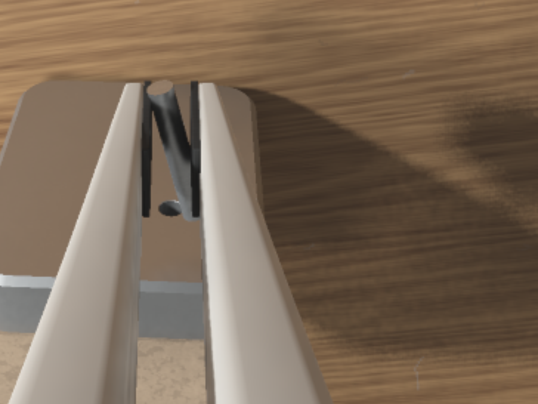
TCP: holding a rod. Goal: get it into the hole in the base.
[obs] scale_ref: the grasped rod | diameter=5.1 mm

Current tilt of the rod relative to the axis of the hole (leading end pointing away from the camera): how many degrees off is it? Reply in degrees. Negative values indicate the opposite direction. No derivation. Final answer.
+1

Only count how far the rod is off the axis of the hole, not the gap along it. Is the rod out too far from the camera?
No
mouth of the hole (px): (171, 208)
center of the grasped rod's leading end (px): (195, 213)
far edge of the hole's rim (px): (171, 200)
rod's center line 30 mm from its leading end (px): (161, 91)
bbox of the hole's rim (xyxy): [158, 200, 183, 215]
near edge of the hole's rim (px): (170, 215)
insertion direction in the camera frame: [-0.02, 0.86, 0.50]
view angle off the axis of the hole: 53 degrees
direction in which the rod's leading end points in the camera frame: [0.23, 0.83, 0.50]
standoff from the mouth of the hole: 9.8 mm
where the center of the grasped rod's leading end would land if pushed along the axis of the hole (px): (193, 250)
